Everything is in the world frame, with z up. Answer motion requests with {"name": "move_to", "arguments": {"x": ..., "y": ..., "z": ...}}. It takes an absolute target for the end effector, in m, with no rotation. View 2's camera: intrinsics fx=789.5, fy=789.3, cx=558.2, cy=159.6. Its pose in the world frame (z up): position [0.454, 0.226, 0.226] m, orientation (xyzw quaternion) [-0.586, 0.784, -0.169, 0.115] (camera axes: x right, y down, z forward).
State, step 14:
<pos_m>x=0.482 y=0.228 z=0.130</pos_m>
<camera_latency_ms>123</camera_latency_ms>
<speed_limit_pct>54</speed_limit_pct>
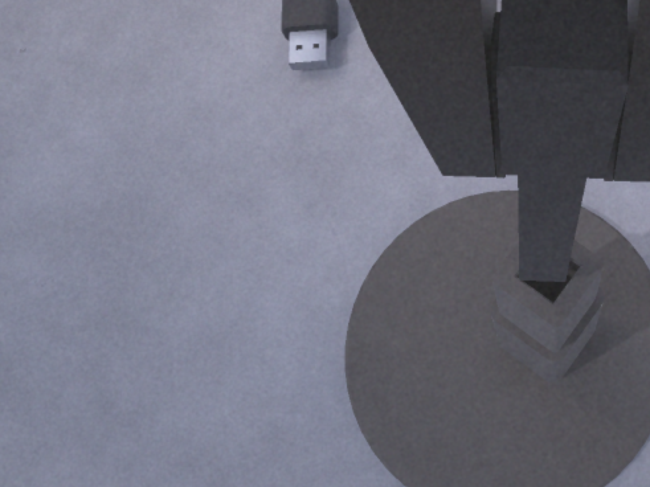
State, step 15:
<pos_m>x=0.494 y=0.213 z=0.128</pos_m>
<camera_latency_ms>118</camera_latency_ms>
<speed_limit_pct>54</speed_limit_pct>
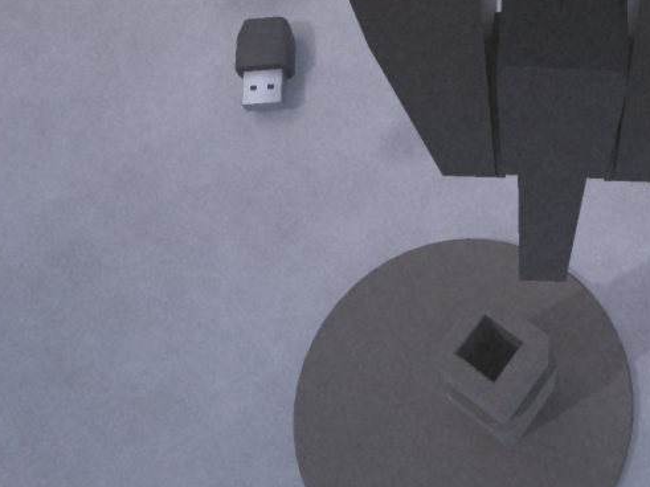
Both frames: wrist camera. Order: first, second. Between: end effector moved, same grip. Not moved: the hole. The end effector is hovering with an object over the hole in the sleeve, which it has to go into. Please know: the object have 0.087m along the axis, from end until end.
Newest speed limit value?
54%
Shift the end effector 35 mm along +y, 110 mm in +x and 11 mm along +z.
{"name": "move_to", "arguments": {"x": 0.604, "y": 0.248, "z": 0.139}}
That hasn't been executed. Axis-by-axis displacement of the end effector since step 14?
x=0.012 y=-0.015 z=-0.002
